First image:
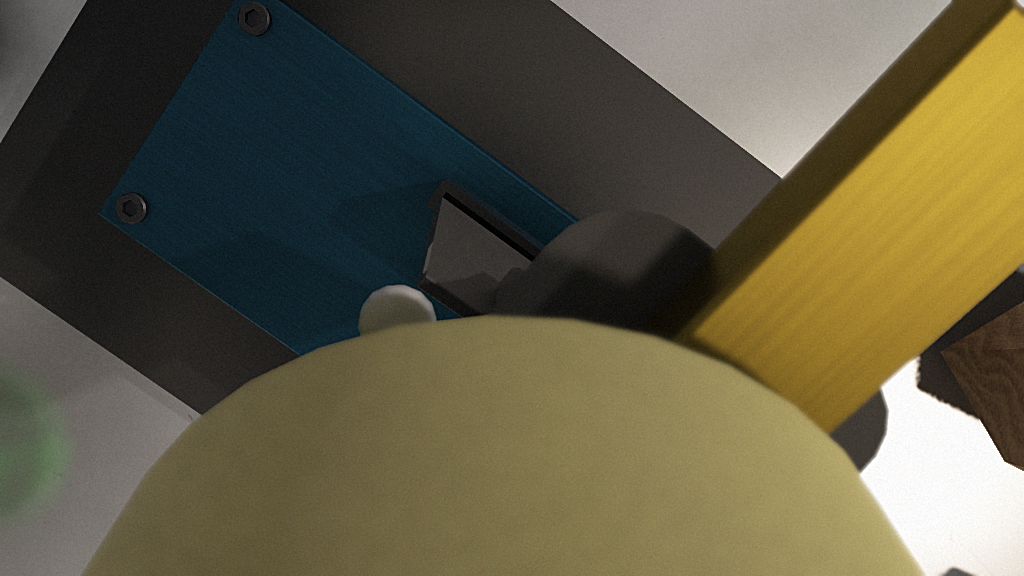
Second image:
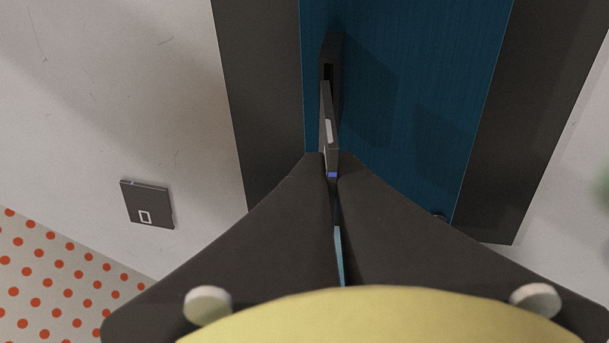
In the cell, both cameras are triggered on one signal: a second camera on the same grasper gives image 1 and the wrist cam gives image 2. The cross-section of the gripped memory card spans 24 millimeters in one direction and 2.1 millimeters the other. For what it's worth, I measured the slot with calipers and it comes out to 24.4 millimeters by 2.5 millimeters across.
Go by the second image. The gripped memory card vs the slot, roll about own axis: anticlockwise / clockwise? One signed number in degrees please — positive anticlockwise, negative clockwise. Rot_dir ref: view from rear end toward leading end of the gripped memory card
-2
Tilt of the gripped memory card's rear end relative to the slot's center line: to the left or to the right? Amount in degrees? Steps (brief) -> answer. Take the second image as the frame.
Leading end at (323, 121)
30 mm back along its center line: (330, 190)
If it were straight, that would be at (304, 206)
The difference has a component of 22.0 px to the right
At about 4.55 px/mm, that's 22.0 / 4.55 = 4.8 mm
Its rear end leans asin(4.8 / 30) = 9° that way, so its leading end points to the left
=> 9° right
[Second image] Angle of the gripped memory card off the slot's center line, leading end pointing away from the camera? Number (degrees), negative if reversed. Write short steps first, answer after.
Leading end at (323, 121)
30 mm back along its center line: (330, 190)
If it were straight, that would be at (304, 206)
The difference has a component of 18.2 px nearer to the camera
At about 2.98 px/mm, that's 18.2 / 2.98 = 6.1 mm
Its rear end leans asin(6.1 / 30) = 12° that way, so its leading end points further from the camera
=> +12
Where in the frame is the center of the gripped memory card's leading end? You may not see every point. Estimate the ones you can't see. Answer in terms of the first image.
(496, 243)
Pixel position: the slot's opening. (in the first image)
(497, 238)
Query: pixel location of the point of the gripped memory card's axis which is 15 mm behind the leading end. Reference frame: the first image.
(495, 279)
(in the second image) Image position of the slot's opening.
(328, 101)
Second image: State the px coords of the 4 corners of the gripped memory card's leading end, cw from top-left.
(320, 79), (329, 79), (325, 159), (318, 159)
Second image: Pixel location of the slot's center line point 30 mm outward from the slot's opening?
(311, 177)
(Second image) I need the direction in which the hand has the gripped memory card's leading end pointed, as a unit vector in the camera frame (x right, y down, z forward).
[-0.01, -0.58, 0.81]
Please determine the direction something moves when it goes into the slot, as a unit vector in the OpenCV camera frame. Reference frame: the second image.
[0.18, -0.71, 0.68]
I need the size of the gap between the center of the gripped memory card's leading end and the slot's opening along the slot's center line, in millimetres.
9.2
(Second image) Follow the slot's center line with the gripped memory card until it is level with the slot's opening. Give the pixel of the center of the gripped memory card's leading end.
(327, 100)
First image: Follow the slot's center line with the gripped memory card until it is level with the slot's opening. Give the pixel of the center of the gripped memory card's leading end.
(498, 237)
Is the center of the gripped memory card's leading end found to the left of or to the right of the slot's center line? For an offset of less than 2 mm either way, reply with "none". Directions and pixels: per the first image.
none
